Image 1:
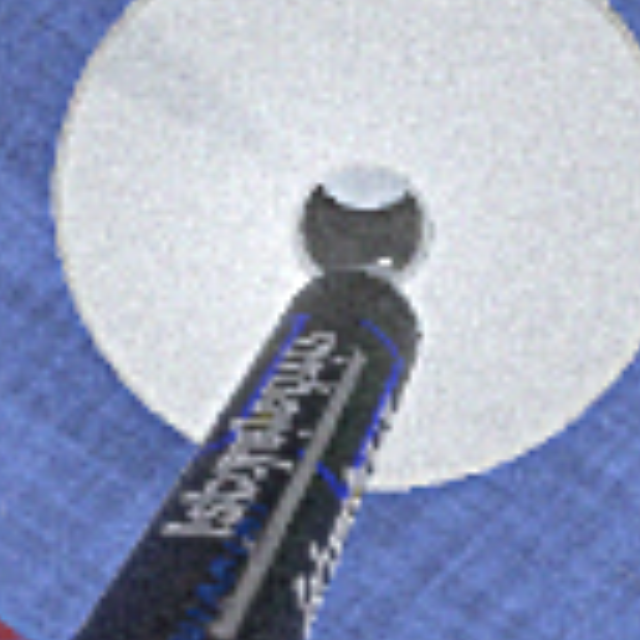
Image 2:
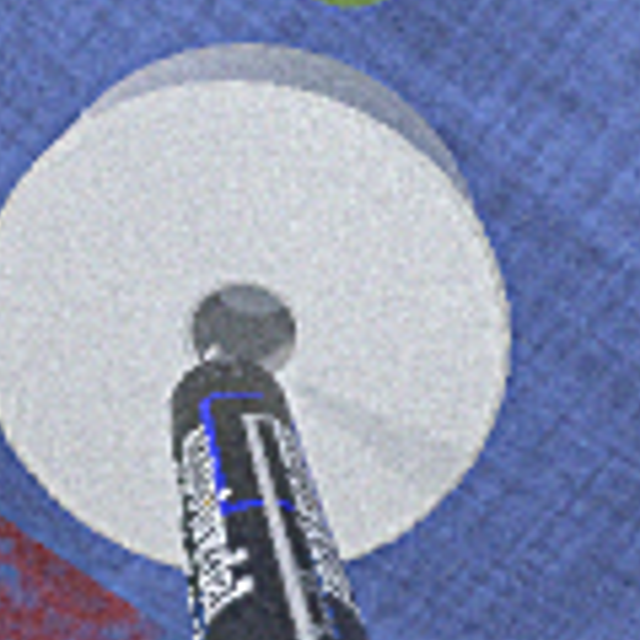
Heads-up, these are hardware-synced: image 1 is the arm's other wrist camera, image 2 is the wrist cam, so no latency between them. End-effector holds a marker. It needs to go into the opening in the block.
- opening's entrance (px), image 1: (361, 230)
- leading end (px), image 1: (386, 263)
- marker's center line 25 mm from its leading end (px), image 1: (355, 325)
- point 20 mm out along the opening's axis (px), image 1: (357, 275)
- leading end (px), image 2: (215, 351)
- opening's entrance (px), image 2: (243, 337)
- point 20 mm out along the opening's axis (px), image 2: (235, 376)
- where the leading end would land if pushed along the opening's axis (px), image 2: (220, 330)
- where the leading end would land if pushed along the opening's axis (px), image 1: (387, 238)
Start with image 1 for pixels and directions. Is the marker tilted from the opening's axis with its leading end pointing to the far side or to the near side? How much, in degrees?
1° to the near side
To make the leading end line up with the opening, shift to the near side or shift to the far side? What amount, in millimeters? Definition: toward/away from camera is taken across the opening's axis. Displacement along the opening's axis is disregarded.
1.1 mm to the near side
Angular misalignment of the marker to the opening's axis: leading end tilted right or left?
right
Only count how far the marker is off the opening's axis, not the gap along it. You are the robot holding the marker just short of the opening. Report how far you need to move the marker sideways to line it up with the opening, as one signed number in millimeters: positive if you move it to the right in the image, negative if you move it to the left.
-4.1 mm
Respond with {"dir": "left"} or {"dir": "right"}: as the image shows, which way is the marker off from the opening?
{"dir": "right"}
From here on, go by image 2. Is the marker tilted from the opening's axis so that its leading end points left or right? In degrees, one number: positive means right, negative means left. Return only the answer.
-8
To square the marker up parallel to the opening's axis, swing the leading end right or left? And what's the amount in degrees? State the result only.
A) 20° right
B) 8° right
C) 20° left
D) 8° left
B
